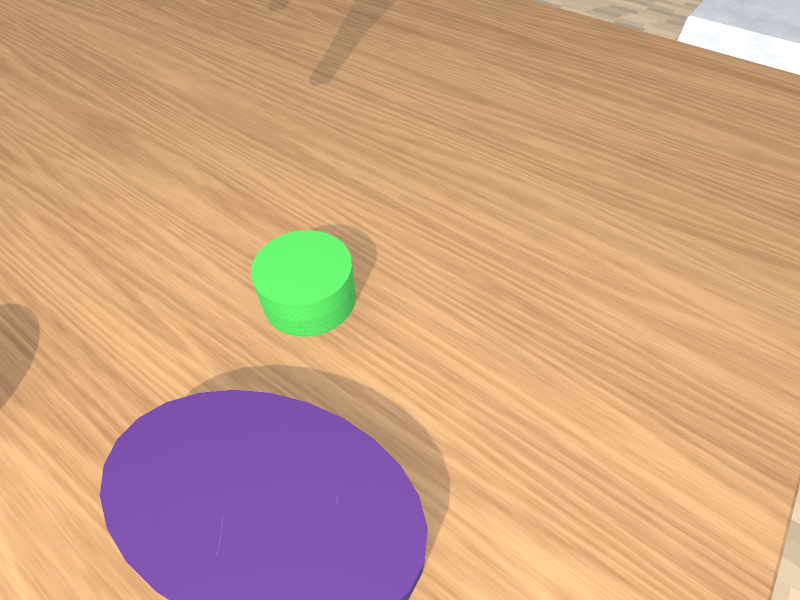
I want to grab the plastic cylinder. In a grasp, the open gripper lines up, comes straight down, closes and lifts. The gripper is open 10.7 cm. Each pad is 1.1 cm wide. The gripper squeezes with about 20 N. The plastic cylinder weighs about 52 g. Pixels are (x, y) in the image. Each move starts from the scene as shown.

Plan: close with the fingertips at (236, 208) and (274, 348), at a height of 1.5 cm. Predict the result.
A finger catches its edge, and pushes it aside.

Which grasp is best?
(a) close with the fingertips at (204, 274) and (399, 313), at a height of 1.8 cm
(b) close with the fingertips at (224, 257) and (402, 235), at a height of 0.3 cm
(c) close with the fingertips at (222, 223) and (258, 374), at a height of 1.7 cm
(a)

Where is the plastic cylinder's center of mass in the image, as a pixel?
(305, 282)

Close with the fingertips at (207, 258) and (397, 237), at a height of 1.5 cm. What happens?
It slips out as the fingers close.

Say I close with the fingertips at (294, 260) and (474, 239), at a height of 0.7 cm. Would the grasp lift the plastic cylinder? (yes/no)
no

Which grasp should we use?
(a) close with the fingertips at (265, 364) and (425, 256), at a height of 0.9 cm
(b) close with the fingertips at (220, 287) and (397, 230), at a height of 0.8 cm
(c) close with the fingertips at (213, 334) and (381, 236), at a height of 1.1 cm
(c)

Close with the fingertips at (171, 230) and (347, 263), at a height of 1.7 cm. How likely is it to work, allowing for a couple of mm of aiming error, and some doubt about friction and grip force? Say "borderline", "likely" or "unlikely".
unlikely

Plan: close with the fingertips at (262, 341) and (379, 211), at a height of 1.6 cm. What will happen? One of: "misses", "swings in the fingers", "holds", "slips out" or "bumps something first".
holds

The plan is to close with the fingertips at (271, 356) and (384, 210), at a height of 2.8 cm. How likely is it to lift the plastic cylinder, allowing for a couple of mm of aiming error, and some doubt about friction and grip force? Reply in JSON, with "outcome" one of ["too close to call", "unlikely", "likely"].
{"outcome": "too close to call"}
